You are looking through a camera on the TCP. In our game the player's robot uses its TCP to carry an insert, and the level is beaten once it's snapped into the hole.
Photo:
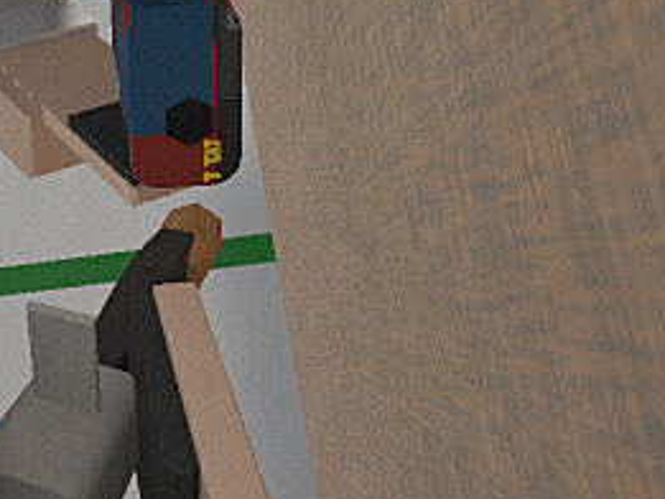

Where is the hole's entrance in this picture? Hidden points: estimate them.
(190, 121)
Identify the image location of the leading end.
(197, 226)
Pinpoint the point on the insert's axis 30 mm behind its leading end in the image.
(89, 413)
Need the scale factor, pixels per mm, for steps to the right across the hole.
7.2
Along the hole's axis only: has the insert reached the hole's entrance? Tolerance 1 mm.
No
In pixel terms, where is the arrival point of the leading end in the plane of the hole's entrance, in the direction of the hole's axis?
(166, 106)
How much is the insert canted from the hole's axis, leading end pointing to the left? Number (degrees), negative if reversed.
-26
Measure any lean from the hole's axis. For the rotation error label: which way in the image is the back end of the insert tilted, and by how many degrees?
Left, 26°
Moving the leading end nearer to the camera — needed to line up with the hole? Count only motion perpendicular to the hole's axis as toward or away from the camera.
No
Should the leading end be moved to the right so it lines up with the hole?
Yes
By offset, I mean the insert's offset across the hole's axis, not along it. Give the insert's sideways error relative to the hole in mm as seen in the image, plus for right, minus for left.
-2.6 mm
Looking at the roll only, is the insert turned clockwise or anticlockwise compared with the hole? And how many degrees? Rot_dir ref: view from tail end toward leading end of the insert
0 deg
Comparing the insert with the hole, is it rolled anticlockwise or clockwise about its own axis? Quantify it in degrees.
0 deg
